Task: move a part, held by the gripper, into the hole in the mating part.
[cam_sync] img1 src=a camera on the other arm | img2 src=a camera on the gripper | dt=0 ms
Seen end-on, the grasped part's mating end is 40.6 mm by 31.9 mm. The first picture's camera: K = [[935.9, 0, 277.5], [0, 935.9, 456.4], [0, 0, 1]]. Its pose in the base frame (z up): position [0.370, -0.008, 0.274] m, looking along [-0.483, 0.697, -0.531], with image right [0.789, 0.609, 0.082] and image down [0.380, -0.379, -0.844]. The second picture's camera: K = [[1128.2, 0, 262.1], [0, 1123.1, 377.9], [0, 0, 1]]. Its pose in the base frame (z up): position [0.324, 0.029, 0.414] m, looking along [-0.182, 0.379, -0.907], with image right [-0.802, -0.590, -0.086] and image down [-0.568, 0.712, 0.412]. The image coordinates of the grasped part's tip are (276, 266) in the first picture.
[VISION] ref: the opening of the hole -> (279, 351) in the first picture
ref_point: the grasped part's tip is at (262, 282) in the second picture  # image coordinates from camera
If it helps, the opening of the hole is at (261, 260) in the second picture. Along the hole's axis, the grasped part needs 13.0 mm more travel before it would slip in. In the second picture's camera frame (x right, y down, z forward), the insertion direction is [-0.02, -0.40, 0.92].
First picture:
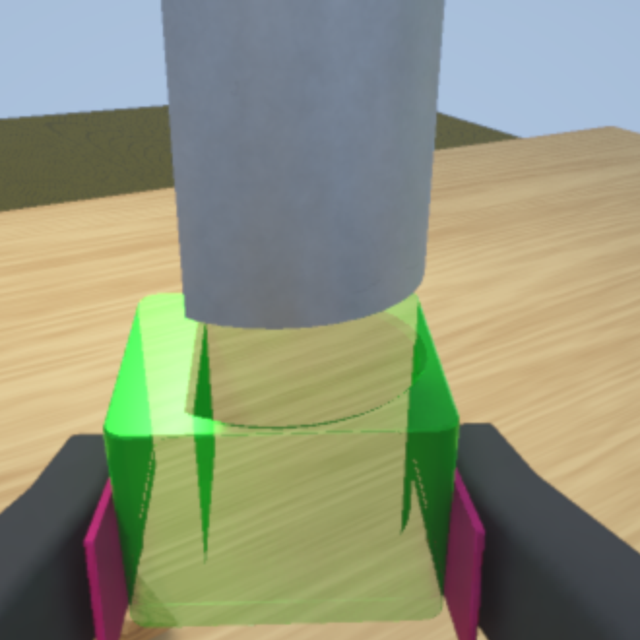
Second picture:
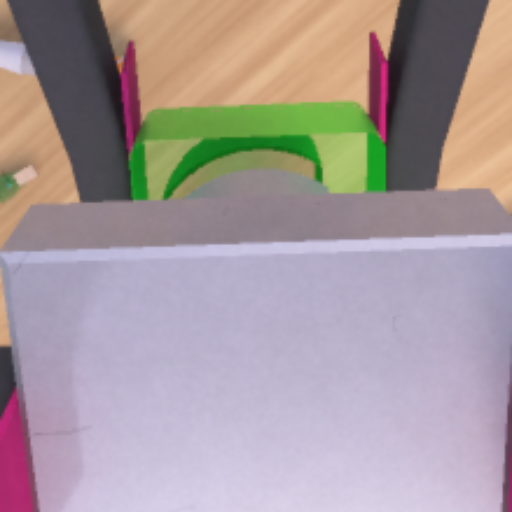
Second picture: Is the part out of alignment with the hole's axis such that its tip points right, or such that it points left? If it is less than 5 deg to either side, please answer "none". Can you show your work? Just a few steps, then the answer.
Tip at (262, 282)
50 mm back along its center line: (267, 401)
If it were straight, that would be at (271, 402)
The difference has a component of 3.9 px left
At about 7.43 px/mm, that's 3.9 / 7.43 = 0.5 mm
Its tail end leans asin(0.5 / 50) = 1° that way, so its tip points right
Final answer: none
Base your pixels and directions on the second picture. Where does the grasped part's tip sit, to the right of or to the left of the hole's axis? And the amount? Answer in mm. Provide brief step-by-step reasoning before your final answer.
Tip at (262, 282), hole at (261, 260)
Gap along the axis ≈ 13.0 mm
Pushed straight in, it lands at (261, 260)
Its miss has a component of 0.0 px left
Scale that way ≈ 5.39 px/mm
Offset = 0.0 / 5.39 = 0.0 mm
Final answer: 0.0 mm
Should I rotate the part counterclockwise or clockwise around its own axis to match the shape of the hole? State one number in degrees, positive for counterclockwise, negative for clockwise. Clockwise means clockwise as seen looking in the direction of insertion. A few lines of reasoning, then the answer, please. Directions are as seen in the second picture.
Across its tip, its midline runs from (172, 285) to (353, 279)
Matched to the hole, that would run from (172, 285) to (353, 279)
So it's rolled about 0°
Final answer: 0
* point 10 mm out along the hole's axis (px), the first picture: (277, 286)
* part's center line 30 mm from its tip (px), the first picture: (272, 31)
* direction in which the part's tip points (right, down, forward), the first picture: [0.02, 0.84, 0.54]
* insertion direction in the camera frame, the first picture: [0.03, 0.84, 0.54]
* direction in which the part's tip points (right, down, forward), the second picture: [-0.01, -0.40, 0.92]
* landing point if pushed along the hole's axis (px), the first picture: (279, 351)
